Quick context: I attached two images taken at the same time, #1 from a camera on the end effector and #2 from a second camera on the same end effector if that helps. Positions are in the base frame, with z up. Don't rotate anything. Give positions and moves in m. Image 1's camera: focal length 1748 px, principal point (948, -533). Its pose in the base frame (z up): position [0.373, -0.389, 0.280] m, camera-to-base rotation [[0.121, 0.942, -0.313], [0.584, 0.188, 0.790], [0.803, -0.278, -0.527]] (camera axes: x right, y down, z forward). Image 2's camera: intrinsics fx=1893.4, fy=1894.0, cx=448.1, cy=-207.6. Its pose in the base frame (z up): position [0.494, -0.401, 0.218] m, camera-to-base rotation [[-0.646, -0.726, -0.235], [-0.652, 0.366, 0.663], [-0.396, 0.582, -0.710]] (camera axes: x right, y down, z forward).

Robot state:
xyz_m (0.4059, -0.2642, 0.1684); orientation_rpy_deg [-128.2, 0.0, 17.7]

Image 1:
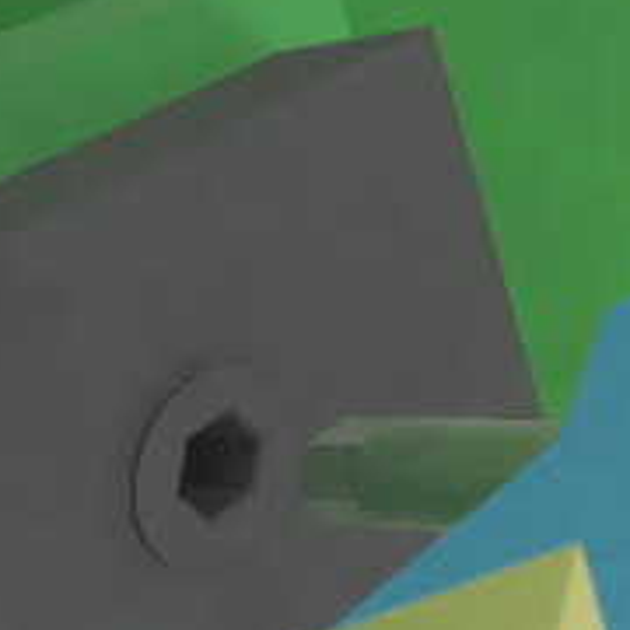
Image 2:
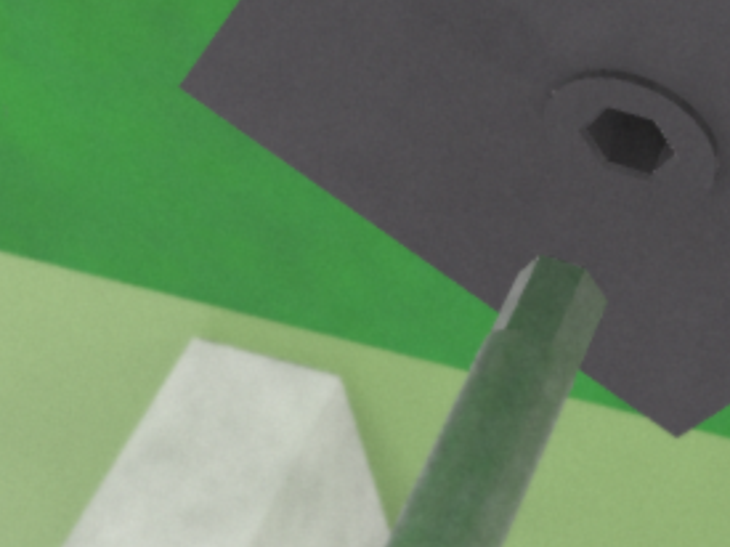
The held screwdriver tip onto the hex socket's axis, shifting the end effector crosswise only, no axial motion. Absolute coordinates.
(0.4059, -0.2642, 0.1684)
